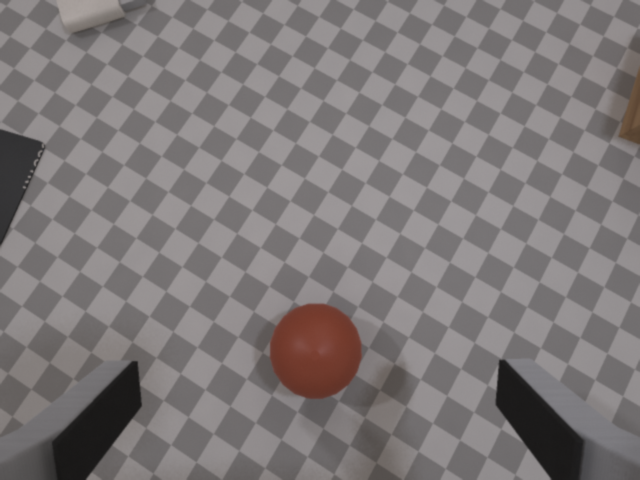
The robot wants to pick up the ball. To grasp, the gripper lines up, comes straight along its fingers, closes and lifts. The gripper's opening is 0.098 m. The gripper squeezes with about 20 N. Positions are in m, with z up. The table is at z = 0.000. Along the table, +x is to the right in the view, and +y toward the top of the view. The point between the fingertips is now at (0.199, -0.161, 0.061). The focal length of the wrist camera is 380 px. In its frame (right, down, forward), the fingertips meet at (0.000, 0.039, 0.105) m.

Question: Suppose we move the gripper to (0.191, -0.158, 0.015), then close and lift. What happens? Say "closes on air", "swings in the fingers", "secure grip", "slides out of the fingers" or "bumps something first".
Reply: secure grip
